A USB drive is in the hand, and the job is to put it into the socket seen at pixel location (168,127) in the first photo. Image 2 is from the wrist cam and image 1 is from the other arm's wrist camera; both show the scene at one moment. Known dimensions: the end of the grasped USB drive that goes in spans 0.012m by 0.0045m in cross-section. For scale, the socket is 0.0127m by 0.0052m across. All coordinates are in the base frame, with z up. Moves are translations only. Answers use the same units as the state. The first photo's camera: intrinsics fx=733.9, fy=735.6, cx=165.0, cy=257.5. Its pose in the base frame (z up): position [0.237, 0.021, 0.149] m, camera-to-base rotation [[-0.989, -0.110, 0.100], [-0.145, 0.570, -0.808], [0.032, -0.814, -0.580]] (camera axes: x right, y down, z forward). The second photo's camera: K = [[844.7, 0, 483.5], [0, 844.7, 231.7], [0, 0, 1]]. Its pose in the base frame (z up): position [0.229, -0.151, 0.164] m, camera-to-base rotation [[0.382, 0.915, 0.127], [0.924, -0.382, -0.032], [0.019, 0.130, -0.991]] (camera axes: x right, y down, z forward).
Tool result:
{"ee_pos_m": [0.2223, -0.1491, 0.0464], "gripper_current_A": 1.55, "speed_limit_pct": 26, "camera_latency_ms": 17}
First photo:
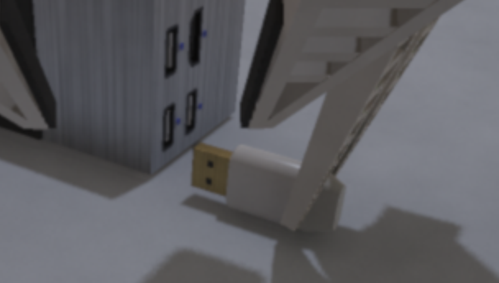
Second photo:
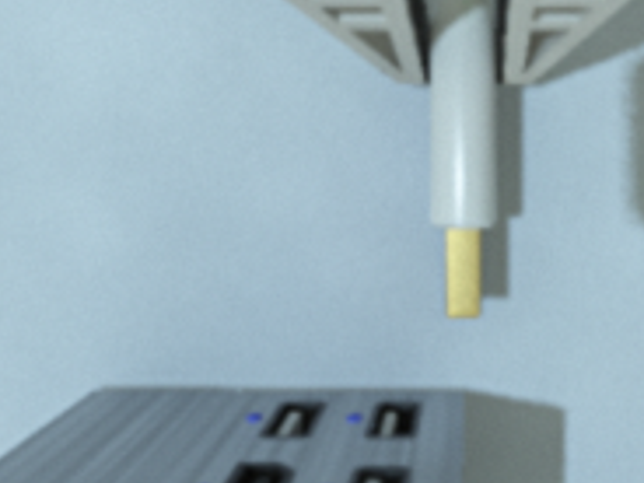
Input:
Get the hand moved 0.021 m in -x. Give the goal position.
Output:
[0.2013, -0.1491, 0.0464]
